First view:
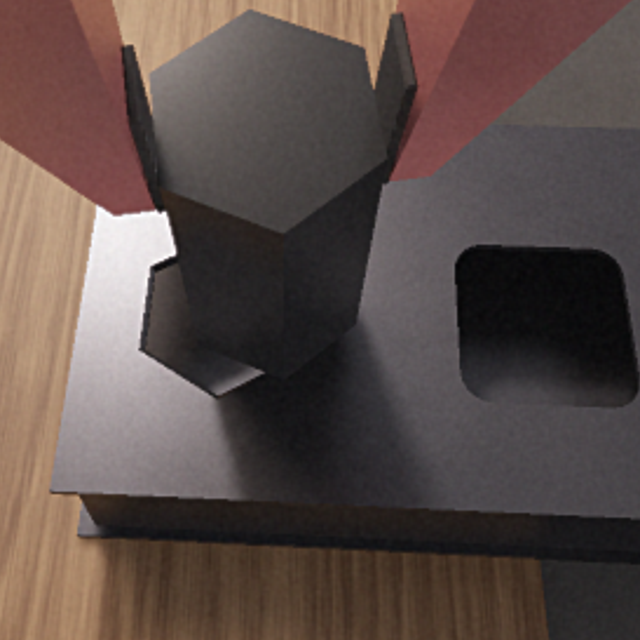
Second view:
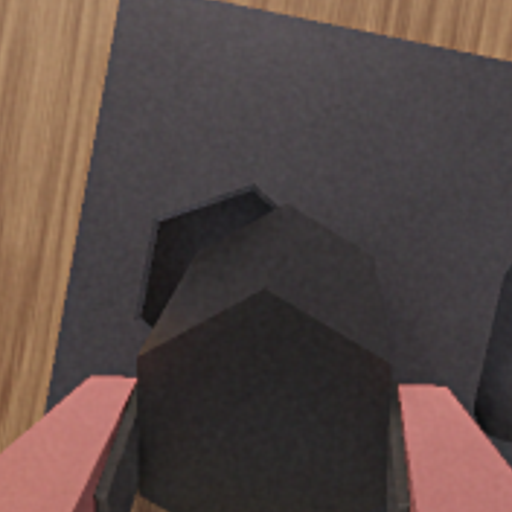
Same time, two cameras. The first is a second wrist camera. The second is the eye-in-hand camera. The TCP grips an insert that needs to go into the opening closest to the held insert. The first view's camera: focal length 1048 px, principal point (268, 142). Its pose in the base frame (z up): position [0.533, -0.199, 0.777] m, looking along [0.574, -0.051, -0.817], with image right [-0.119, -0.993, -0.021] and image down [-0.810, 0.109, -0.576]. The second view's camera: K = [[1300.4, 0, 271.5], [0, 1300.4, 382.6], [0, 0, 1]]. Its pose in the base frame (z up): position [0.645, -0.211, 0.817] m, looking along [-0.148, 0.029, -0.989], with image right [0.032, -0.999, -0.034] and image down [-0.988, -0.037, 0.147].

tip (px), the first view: (271, 291)
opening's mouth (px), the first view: (224, 310)
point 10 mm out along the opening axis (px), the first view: (221, 286)
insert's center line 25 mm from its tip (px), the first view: (269, 241)
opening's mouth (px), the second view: (232, 288)
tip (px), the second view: (284, 304)
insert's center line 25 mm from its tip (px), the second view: (278, 340)
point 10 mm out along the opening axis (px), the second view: (229, 292)
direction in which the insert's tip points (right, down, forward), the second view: [0.05, -0.27, 0.96]
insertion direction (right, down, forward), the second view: [0.03, -0.15, 0.99]
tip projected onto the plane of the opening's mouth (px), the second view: (285, 300)
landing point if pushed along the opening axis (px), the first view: (272, 312)

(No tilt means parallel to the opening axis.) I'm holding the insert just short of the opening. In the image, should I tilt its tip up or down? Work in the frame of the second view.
Down

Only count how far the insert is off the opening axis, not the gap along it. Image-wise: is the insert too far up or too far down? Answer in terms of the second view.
Too far down

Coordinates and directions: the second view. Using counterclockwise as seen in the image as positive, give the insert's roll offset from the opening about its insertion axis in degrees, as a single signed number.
10

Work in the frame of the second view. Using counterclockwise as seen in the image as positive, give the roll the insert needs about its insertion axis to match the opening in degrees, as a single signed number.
-10

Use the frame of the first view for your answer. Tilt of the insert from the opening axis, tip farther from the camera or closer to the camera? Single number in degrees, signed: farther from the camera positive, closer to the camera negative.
7

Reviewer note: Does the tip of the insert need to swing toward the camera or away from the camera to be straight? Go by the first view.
The tip needs to swing 7° toward the camera.

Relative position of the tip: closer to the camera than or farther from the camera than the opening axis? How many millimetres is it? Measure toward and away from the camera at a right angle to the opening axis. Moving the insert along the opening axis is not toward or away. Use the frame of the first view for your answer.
2 mm closer
